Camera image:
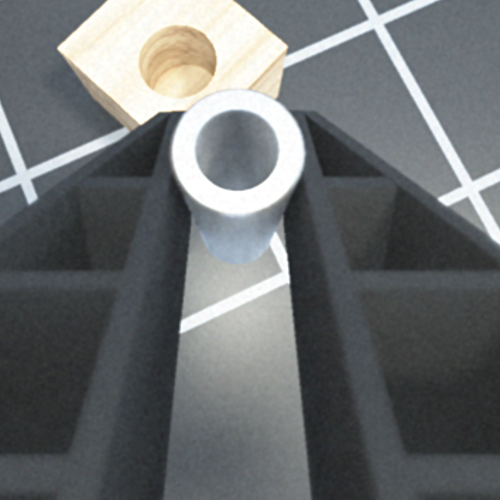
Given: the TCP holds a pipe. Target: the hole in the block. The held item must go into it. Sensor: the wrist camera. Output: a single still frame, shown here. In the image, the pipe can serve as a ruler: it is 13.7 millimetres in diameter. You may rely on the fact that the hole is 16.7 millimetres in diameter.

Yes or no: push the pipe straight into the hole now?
No. Move the pipe 5.3 mm to the left and 37.3 mm away from the viewer. Then guide it straight in.
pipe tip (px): x=237, y=228
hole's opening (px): x=177, y=61
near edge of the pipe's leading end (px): x=244, y=263
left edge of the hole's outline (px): x=138, y=68
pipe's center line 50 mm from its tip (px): x=237, y=155
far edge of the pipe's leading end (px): x=230, y=193
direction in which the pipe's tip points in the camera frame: [0.00, 0.24, 0.97]
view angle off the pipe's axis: 8.8 degrees
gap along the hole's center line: 3.6 mm
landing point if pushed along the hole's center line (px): x=237, y=230
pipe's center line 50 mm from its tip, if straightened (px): x=237, y=168
